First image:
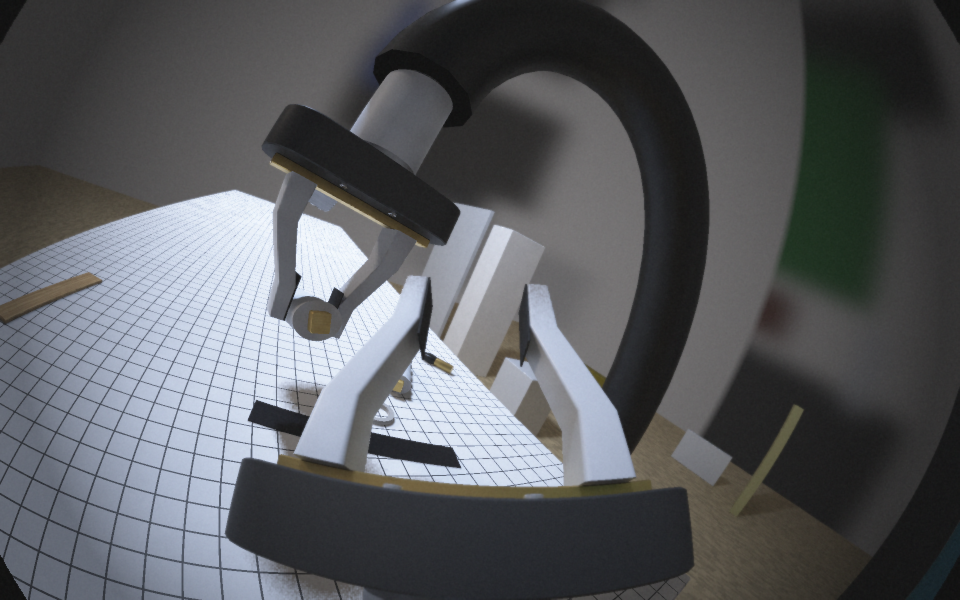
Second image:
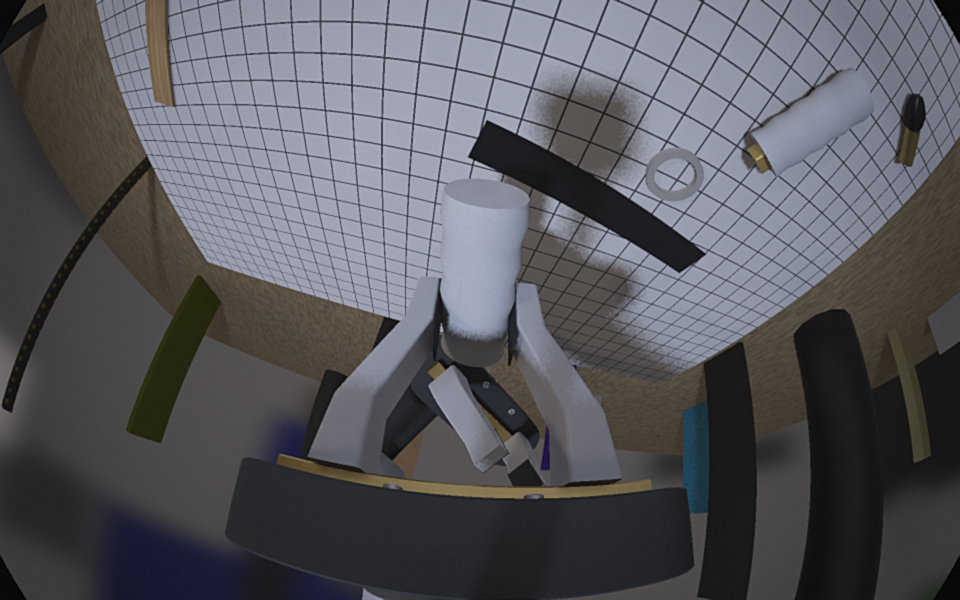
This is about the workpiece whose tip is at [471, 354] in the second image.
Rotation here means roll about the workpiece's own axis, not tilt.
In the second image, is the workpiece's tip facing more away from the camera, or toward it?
Away

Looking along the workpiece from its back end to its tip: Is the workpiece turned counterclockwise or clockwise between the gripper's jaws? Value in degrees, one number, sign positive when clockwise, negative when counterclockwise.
+14.3

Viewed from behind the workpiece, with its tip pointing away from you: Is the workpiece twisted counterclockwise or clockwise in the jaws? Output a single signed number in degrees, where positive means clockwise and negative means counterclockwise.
+14.3
